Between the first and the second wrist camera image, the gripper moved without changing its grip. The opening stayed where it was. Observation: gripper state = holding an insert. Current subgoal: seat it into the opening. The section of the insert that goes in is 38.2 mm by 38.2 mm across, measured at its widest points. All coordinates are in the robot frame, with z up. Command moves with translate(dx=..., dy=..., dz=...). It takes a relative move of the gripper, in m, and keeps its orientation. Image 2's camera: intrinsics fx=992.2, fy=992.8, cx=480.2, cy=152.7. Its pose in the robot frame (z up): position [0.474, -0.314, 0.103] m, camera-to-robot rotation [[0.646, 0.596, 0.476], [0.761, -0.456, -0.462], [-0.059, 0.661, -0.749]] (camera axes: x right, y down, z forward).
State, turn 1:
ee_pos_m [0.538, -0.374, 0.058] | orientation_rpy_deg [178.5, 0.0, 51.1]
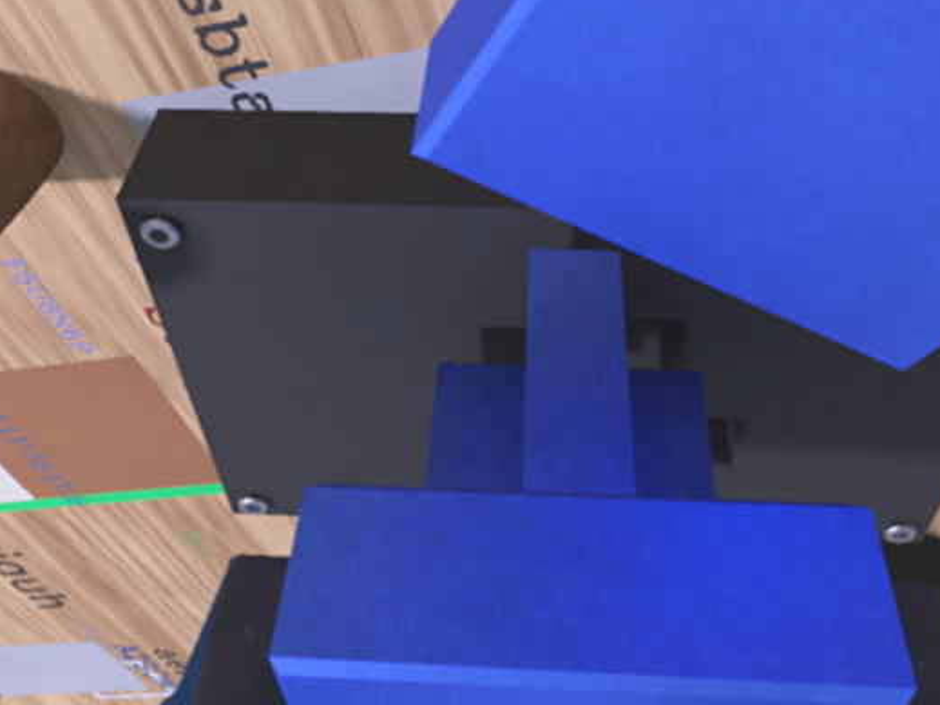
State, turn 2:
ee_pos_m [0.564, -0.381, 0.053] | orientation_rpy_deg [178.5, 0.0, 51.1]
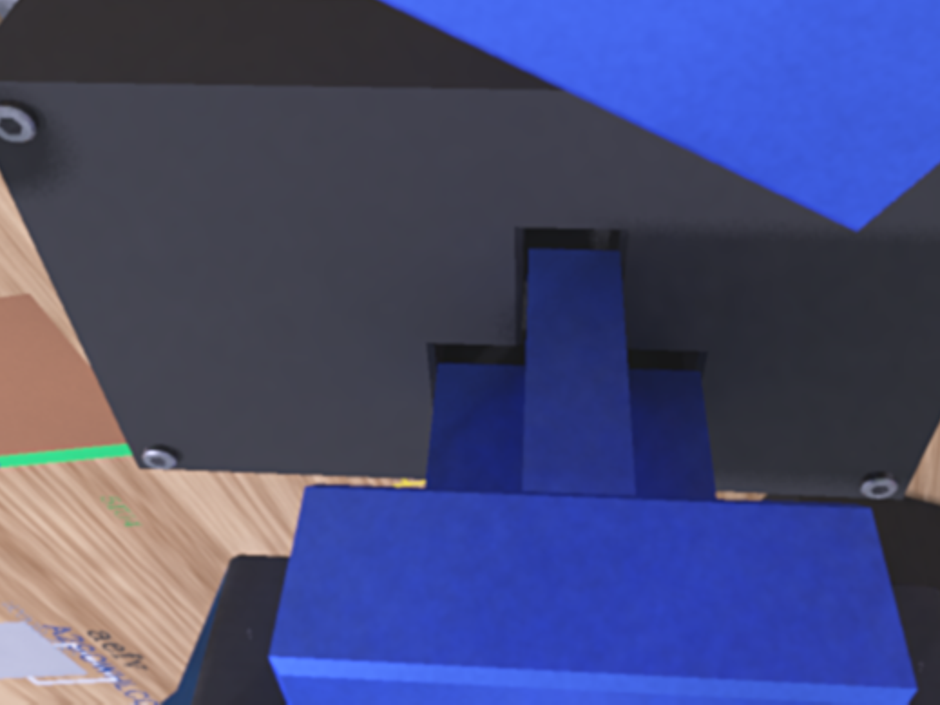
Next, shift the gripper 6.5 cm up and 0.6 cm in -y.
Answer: translate(dx=0.000, dy=-0.006, dz=0.065)
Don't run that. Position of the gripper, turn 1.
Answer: [0.538, -0.374, 0.058]
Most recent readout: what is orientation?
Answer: [178.5, 0.0, 51.1]
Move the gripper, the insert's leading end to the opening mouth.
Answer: translate(dx=0.000, dy=0.000, dz=-0.002)
